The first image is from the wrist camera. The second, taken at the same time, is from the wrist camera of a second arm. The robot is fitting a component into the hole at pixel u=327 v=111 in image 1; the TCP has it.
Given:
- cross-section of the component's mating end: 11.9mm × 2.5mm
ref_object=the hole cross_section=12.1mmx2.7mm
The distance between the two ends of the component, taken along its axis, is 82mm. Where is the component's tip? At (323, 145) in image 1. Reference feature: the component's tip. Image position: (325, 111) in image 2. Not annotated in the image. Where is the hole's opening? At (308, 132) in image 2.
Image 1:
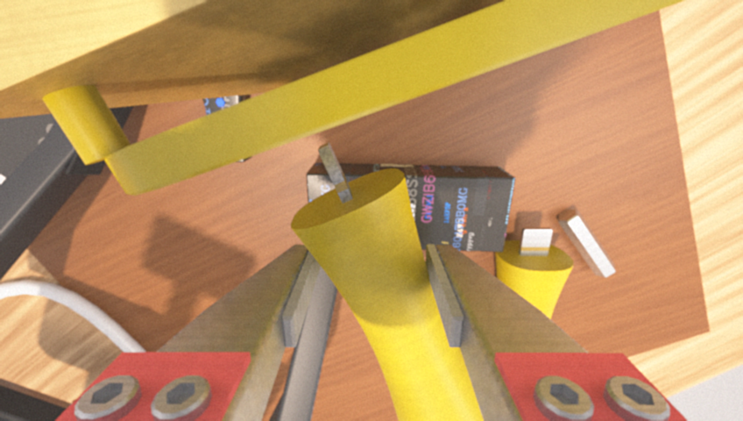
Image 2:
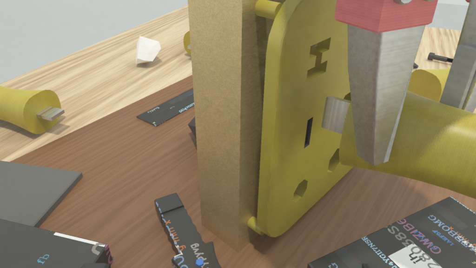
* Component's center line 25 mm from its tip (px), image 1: (367, 239)
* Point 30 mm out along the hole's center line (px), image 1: (366, 214)
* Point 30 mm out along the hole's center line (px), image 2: (381, 165)
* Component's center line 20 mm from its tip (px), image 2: (380, 127)
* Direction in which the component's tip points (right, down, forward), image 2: [-0.78, -0.30, 0.55]
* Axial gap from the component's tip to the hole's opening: 6 mm
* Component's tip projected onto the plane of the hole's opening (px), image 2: (310, 105)
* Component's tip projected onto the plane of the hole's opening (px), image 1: (312, 118)
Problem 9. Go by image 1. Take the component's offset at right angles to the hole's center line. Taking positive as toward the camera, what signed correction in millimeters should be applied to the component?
-12 mm
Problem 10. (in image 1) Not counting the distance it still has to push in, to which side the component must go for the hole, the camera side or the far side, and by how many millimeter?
To the far side, 12 mm.
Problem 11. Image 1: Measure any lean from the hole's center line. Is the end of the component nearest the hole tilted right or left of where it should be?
left
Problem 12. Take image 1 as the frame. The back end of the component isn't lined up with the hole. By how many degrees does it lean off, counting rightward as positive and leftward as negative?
+3°
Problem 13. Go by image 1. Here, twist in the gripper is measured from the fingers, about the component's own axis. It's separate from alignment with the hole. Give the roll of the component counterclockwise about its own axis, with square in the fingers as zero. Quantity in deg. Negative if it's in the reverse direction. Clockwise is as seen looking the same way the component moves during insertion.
-7
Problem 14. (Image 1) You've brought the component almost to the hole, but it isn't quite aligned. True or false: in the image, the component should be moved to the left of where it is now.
False
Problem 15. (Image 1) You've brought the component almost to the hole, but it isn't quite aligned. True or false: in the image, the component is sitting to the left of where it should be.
True
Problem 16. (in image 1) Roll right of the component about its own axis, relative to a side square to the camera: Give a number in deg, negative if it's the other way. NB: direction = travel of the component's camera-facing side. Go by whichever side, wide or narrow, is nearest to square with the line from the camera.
-3
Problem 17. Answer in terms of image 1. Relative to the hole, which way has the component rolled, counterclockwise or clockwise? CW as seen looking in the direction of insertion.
Clockwise
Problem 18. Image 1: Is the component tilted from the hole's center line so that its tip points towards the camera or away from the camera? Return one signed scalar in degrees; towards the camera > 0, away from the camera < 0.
-4
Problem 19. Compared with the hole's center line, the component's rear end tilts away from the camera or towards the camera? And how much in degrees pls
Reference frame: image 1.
4° towards
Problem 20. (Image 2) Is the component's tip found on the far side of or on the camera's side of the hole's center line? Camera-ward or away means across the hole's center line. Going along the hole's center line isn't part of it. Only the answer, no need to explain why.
Camera's side
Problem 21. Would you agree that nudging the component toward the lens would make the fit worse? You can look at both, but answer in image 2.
Yes
